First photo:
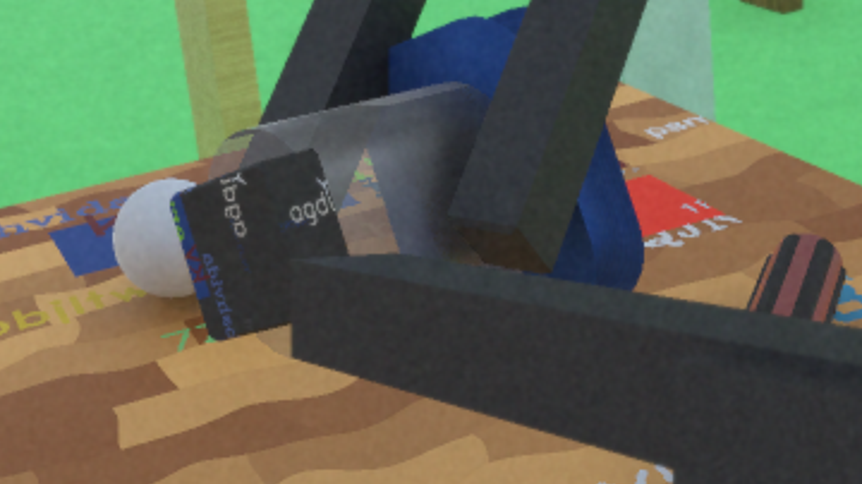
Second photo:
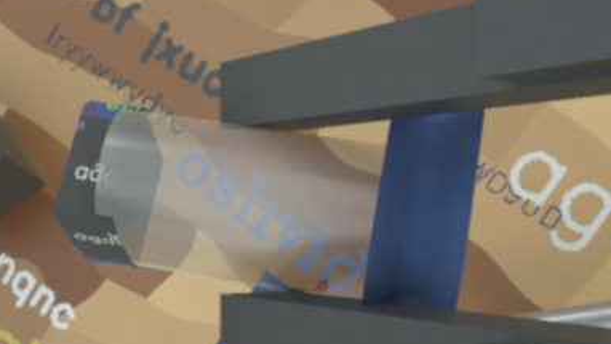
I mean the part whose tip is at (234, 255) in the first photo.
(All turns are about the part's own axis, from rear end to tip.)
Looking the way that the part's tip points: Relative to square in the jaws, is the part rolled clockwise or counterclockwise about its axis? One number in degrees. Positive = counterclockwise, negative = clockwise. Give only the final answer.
-22.8

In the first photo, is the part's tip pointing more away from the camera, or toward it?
toward
